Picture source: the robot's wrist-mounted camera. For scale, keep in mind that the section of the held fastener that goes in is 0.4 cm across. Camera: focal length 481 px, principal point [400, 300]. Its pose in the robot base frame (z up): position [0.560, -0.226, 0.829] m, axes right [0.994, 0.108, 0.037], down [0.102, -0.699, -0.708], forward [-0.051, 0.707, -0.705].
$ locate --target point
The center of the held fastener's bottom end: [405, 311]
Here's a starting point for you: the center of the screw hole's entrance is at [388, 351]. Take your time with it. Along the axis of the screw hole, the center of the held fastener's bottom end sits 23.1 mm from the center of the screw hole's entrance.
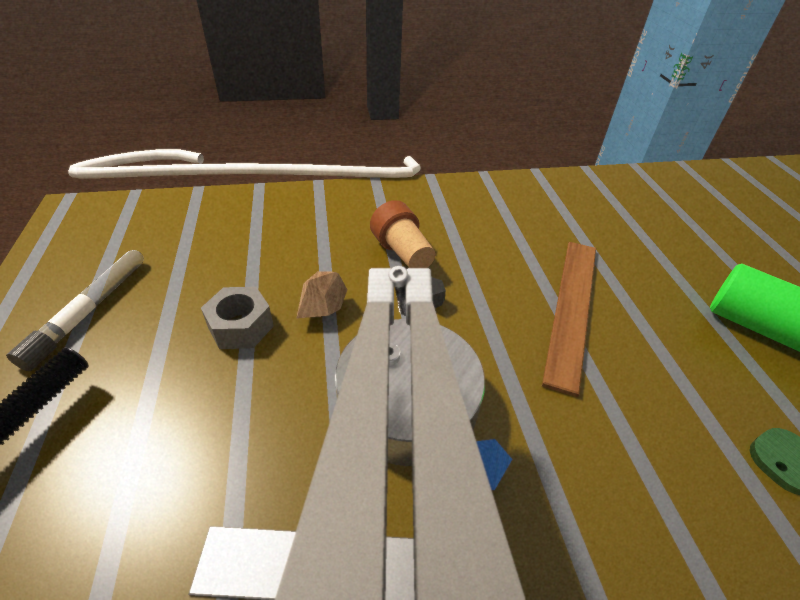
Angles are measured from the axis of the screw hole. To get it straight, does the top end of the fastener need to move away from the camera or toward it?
Away

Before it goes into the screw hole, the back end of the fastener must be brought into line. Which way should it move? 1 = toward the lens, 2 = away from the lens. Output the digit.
2

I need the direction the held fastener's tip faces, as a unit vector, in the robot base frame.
[0.10, 0.30, -0.95]

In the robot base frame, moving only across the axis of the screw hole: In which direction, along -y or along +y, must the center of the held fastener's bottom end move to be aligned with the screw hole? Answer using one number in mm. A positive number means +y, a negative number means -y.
0

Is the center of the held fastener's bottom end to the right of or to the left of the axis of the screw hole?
right

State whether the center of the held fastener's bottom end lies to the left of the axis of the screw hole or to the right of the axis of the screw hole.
right

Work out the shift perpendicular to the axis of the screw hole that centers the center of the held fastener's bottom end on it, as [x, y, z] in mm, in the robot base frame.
[-5.6, -0.1, 0.0]

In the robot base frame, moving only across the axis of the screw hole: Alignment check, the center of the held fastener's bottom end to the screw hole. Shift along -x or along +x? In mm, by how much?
-x, 6 mm

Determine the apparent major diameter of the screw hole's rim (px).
11 px

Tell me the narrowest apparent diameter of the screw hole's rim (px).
8 px

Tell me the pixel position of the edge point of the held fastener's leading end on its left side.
[399, 311]

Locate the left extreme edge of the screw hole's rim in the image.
[382, 350]

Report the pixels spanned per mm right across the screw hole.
2.6

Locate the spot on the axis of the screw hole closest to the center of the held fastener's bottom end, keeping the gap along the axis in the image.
[389, 310]

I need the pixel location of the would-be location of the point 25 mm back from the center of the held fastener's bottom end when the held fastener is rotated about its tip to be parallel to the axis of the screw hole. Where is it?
[408, 257]

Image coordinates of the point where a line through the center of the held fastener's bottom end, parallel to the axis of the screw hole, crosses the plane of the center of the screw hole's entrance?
[402, 352]
